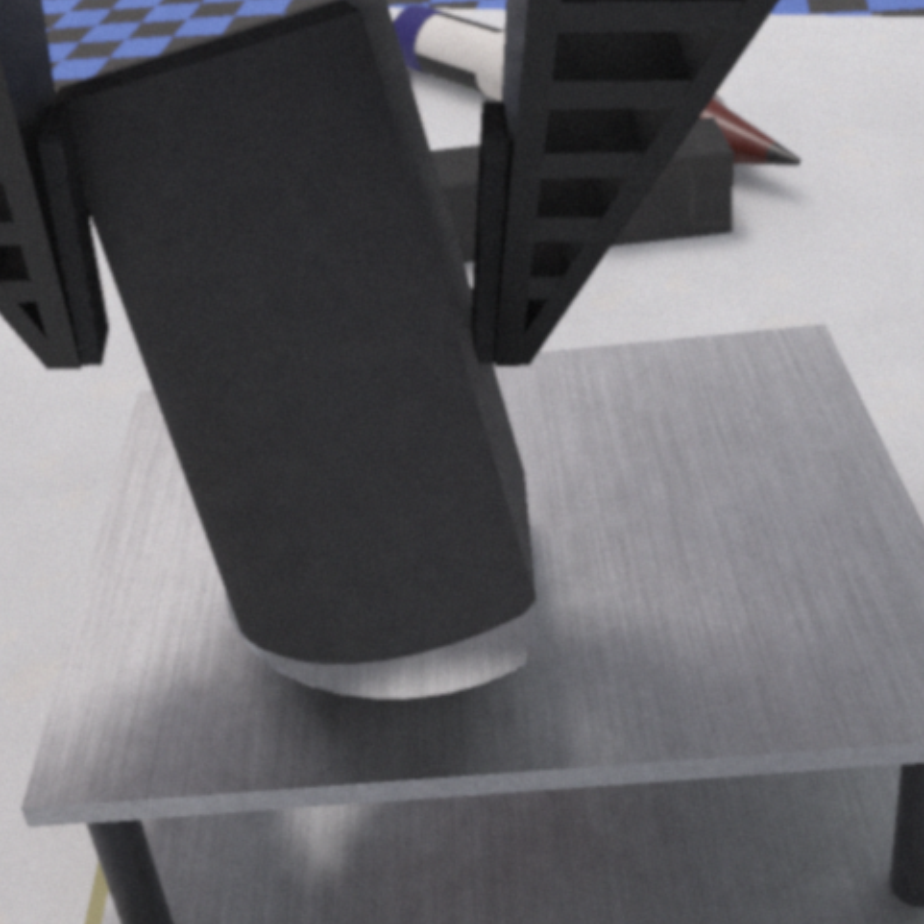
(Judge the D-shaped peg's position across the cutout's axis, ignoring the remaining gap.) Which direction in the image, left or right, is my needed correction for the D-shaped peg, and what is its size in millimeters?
Left, 1.3 mm
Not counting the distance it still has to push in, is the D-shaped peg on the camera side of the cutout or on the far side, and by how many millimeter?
On the camera side, 10.1 mm.
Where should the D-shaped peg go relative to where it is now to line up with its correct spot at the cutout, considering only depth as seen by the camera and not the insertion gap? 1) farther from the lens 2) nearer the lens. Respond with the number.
1
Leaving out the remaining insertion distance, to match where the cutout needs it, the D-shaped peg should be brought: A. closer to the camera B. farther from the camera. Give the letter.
B
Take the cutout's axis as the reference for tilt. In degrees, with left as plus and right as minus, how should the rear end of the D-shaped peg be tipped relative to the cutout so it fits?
-9°
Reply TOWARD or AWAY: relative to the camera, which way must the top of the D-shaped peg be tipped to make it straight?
TOWARD
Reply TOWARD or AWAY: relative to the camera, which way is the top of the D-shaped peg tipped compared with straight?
AWAY
